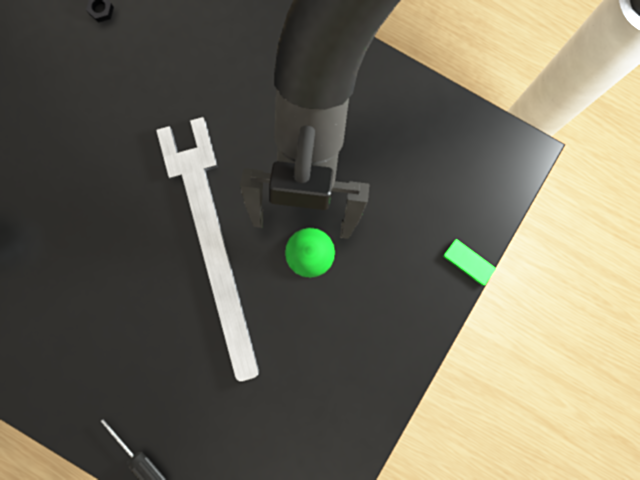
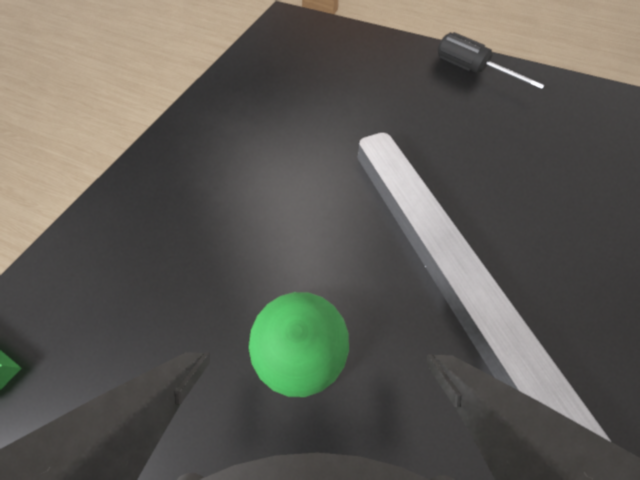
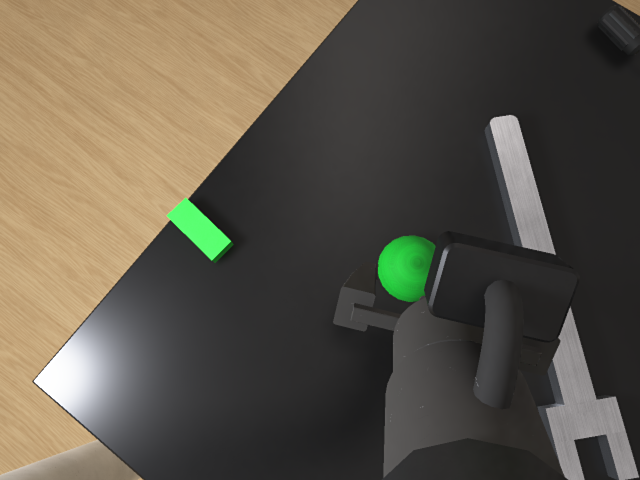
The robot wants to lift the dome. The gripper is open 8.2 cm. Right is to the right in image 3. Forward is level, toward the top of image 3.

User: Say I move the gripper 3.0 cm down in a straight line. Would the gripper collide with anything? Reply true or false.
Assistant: false
